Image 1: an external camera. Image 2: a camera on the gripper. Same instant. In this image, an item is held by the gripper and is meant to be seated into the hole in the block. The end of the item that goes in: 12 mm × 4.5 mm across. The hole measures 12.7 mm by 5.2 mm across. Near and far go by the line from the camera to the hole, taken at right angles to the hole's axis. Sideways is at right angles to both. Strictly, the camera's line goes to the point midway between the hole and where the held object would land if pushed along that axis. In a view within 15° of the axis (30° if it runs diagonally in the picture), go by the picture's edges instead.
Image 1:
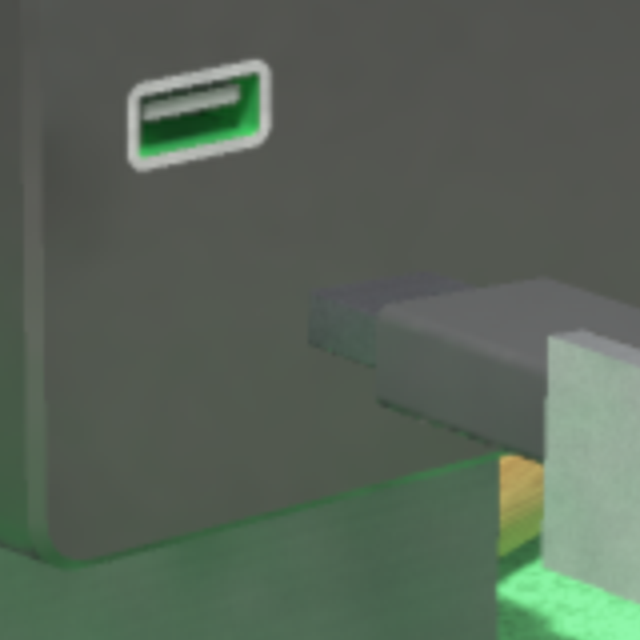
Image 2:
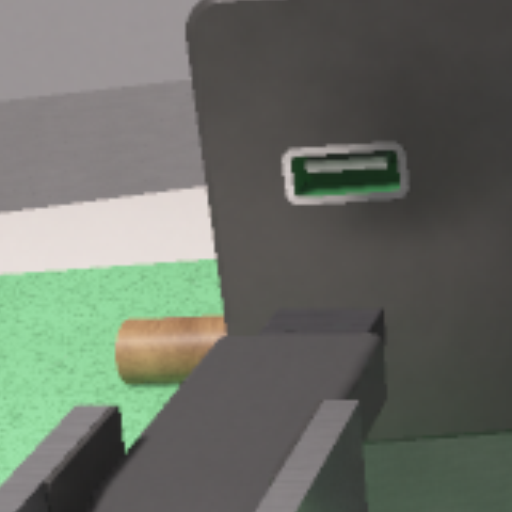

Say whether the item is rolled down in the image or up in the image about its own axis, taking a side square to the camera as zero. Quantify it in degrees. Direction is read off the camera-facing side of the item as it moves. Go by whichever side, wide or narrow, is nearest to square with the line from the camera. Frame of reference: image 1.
down, 23.1°
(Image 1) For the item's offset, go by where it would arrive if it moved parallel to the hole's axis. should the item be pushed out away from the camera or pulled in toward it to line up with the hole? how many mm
pulled in toward the camera, 5.3 mm
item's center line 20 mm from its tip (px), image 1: (524, 362)
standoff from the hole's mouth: 20.1 mm
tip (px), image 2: (331, 326)
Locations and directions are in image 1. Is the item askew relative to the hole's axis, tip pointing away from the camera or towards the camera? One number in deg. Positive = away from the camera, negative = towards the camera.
3.4
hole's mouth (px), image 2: (345, 173)
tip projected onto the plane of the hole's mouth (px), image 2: (362, 265)
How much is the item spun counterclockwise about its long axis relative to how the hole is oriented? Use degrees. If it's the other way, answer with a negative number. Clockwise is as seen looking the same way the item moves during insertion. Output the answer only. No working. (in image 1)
-2.2
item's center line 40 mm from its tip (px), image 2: (221, 491)
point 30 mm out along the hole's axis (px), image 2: (294, 257)
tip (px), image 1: (368, 307)
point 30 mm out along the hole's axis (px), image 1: (445, 188)
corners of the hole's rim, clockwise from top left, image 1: (136, 96), (260, 70), (260, 133), (137, 159)
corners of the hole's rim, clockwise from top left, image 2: (290, 156), (396, 149), (401, 190), (295, 197)
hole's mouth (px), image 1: (199, 114)
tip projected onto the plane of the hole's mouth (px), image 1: (206, 255)
